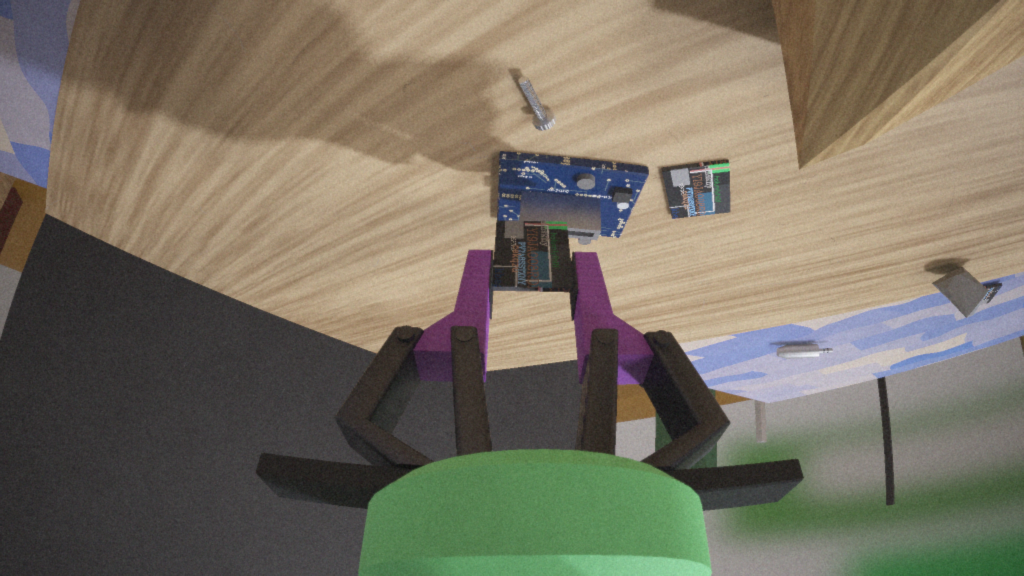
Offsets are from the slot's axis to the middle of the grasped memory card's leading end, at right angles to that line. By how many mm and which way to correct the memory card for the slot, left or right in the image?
9.8 mm right
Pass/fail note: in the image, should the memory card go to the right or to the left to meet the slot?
To the right
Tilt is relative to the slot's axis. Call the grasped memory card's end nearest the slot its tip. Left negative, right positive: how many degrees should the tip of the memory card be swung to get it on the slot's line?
3°
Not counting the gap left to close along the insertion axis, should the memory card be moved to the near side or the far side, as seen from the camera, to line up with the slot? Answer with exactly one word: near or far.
far
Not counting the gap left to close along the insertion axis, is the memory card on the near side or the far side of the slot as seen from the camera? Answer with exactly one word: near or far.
near
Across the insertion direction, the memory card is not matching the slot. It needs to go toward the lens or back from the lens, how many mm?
Back from the lens, 6.9 mm.
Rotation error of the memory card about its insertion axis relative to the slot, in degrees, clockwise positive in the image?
-3
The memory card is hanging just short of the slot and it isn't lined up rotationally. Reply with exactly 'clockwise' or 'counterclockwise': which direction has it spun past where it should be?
counterclockwise
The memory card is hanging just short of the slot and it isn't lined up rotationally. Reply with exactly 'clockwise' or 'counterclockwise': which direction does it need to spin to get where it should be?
clockwise
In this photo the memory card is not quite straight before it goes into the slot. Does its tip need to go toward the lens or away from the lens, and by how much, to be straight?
Toward the lens, 21°
